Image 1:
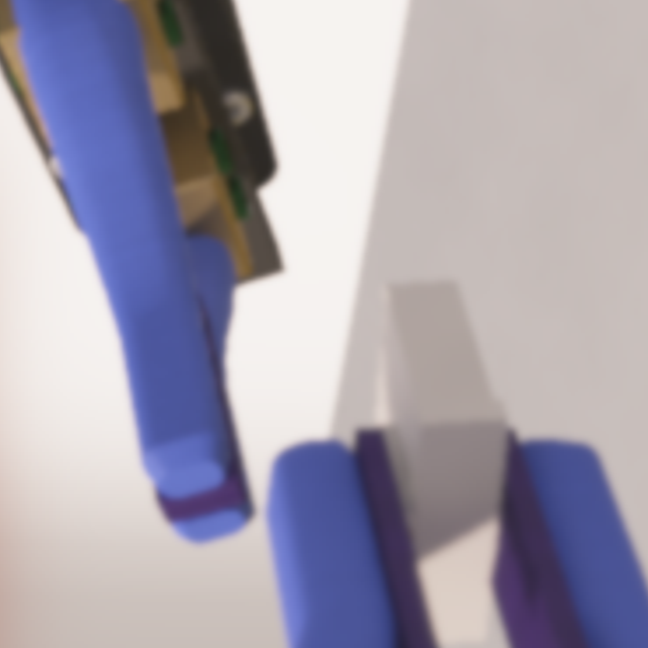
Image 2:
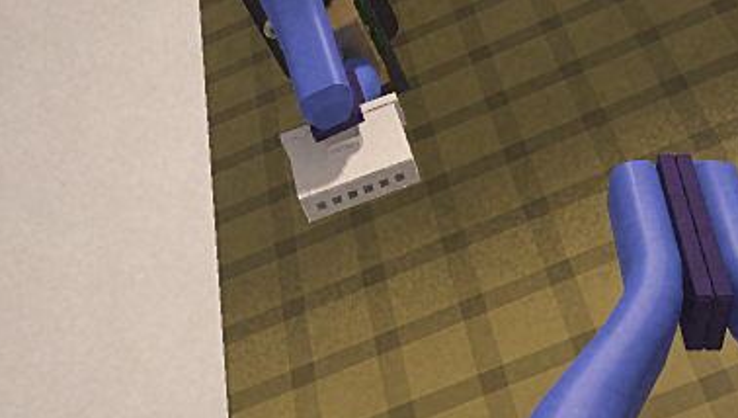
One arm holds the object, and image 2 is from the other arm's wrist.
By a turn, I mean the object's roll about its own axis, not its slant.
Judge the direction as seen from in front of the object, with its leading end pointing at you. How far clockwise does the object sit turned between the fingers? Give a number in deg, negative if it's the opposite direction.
+4.5
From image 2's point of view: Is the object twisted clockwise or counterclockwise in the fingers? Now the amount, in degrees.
4.5° clockwise
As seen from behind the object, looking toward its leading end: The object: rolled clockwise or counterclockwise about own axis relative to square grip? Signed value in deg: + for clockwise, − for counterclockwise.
-4.5
